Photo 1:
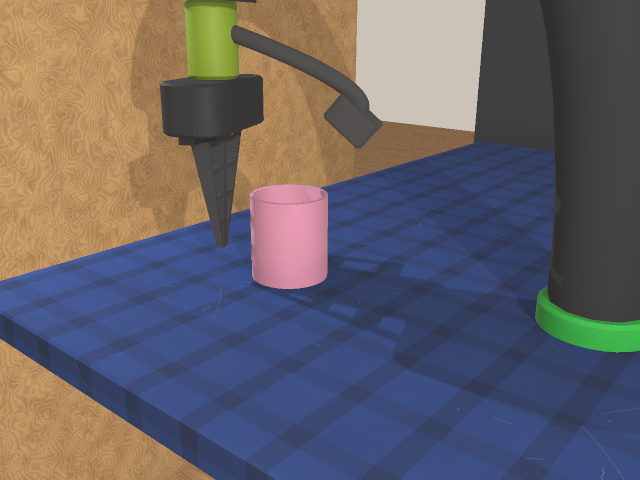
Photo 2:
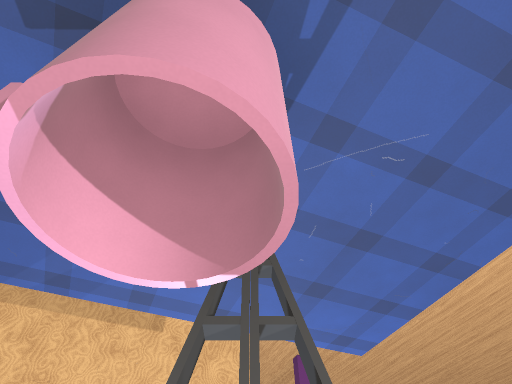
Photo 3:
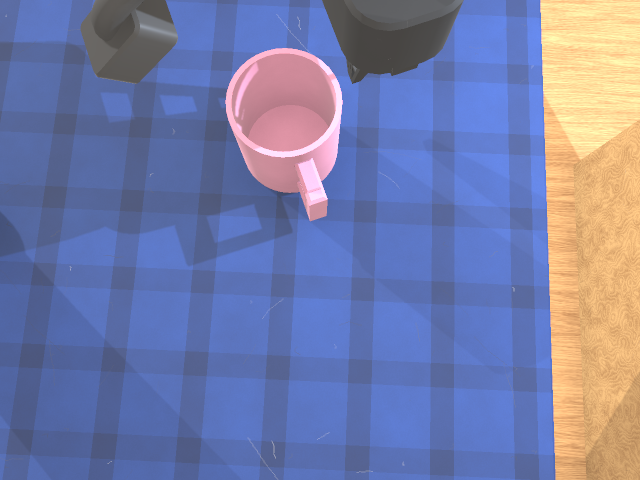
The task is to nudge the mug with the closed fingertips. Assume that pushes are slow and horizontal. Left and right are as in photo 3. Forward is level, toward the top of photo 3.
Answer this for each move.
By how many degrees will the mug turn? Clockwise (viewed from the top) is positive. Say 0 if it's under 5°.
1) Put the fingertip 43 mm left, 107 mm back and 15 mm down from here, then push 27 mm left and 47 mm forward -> 27
